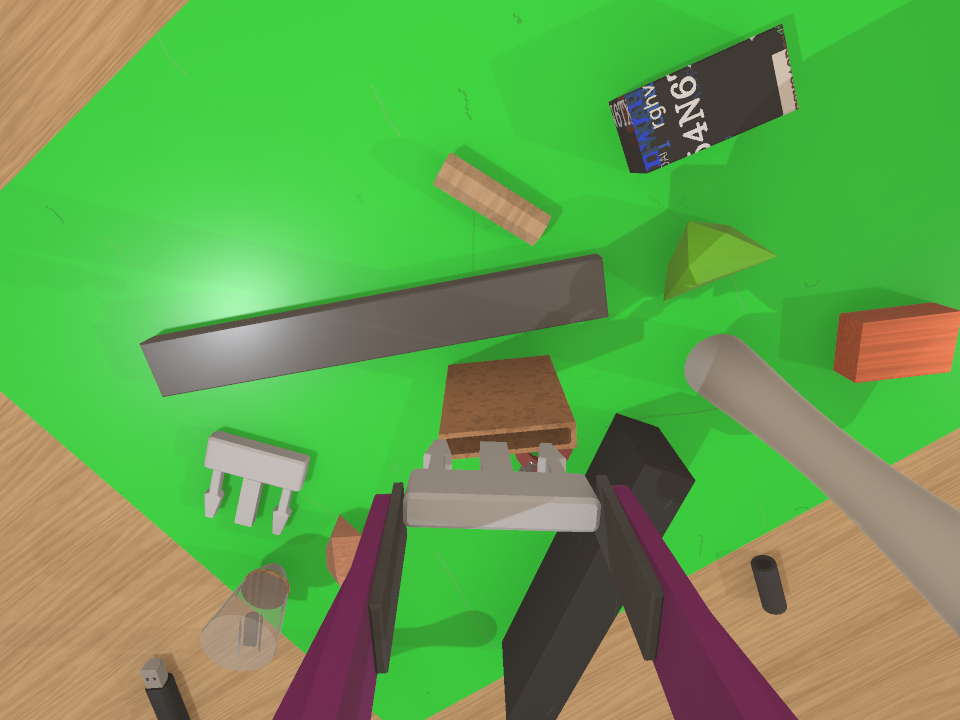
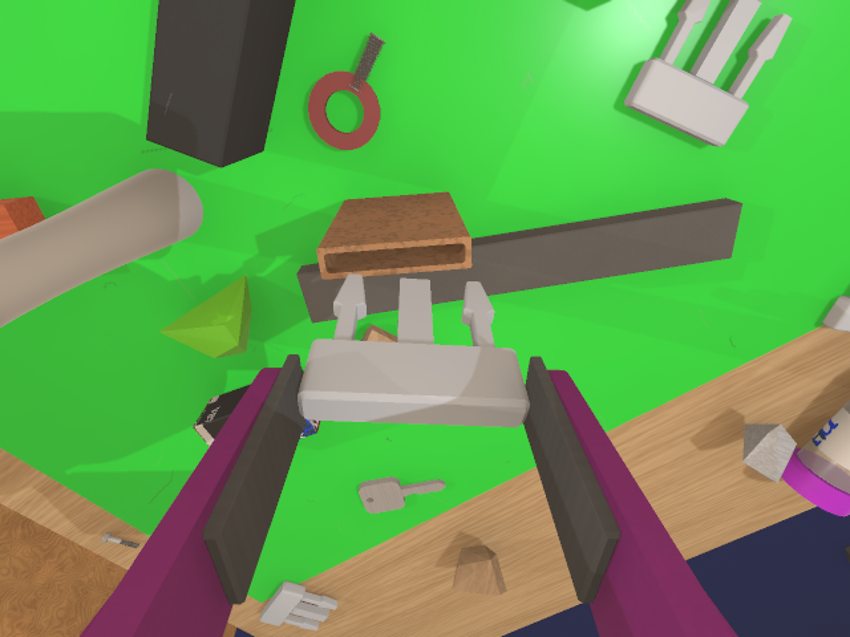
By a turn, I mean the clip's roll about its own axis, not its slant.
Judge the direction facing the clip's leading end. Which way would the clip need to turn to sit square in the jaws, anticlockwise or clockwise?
clockwise
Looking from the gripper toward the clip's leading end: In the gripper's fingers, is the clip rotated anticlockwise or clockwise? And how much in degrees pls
clockwise, 4°
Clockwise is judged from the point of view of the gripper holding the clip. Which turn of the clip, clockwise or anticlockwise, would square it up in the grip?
anticlockwise
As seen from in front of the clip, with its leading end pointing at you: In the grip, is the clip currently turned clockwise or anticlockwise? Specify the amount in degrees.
anticlockwise, 4°
